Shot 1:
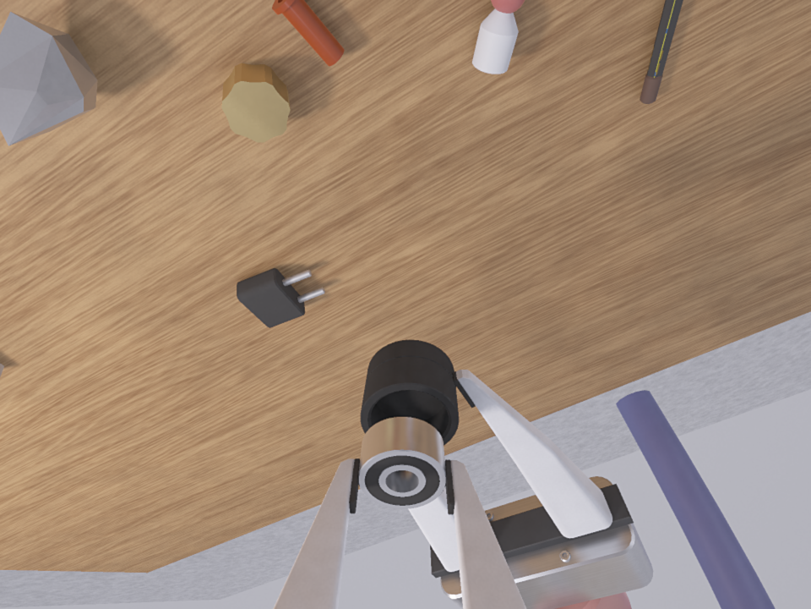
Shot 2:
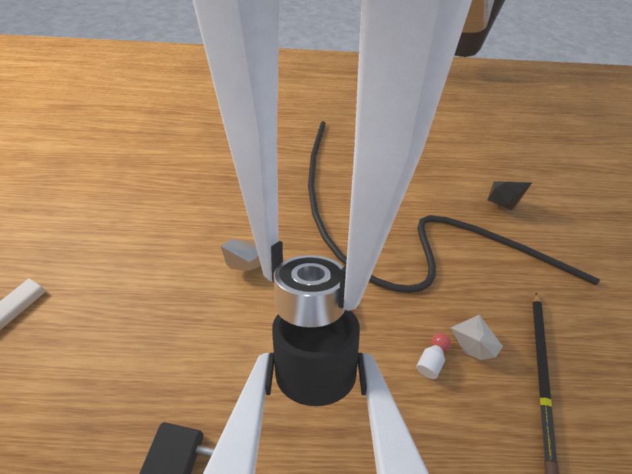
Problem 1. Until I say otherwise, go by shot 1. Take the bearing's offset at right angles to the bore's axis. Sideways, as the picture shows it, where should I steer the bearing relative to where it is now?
Further right

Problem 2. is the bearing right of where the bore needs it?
no

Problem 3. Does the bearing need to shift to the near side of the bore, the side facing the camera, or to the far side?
near

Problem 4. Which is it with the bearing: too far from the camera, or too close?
Too far from the camera, 1.0 mm.
